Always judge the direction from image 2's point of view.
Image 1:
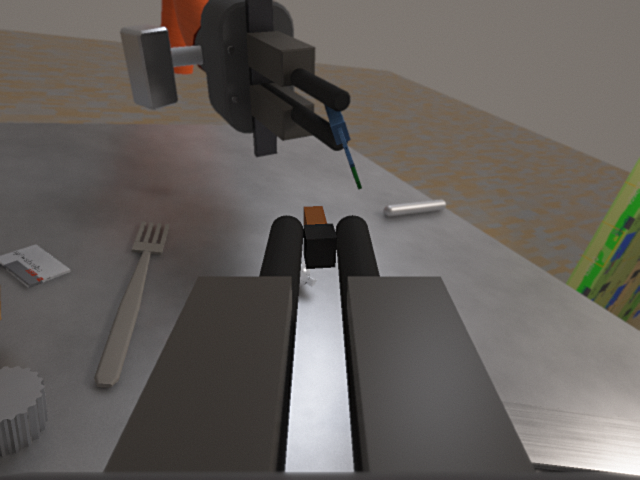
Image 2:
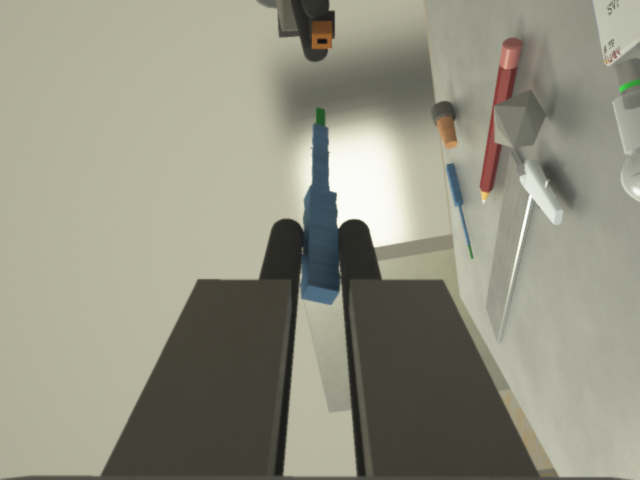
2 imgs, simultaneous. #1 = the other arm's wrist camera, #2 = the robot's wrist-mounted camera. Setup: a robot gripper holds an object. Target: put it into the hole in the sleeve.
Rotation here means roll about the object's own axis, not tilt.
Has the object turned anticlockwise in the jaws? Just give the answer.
no
